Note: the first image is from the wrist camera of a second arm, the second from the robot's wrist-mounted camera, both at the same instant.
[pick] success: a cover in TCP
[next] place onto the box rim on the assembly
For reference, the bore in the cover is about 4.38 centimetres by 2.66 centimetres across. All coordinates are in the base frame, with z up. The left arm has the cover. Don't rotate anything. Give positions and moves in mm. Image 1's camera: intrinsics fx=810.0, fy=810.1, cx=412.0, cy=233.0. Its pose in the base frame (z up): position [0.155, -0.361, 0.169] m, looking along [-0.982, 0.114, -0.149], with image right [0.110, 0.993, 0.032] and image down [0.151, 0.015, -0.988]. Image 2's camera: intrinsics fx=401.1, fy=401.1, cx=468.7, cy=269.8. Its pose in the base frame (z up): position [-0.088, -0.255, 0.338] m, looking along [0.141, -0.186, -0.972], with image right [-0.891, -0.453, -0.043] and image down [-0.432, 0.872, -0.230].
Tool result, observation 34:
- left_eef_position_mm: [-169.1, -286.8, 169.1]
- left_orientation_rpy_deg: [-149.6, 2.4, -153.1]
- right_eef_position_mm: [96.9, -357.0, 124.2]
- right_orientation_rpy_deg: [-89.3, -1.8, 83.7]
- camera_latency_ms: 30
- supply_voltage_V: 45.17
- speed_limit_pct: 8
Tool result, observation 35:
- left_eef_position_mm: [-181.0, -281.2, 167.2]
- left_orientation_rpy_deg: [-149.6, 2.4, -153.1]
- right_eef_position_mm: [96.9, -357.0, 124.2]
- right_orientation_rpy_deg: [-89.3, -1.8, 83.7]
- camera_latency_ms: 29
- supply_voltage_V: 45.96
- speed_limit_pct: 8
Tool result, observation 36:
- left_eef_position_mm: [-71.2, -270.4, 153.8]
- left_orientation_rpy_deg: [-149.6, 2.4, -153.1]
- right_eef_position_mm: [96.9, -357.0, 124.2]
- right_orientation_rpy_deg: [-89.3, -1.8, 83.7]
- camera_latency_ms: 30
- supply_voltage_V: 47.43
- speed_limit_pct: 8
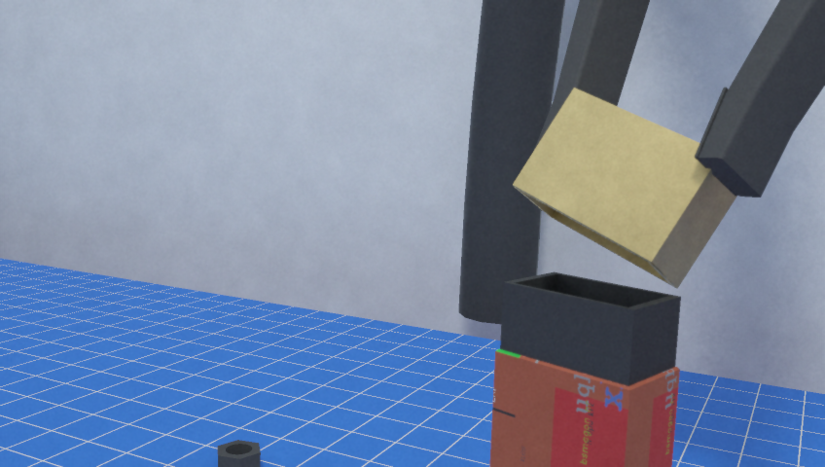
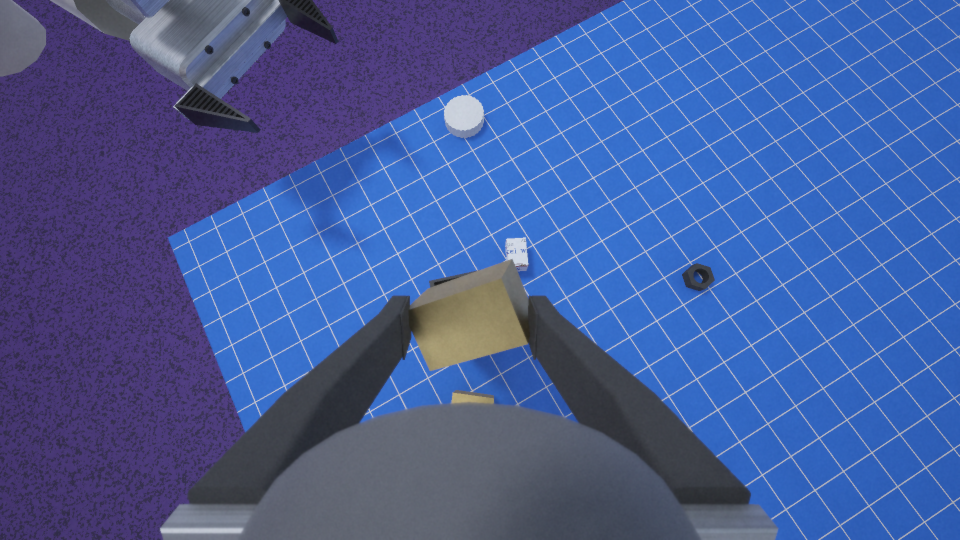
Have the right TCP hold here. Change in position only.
[0.0, 0.0, 0.0]
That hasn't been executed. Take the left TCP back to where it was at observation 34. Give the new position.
[-169.1, -286.8, 169.1]
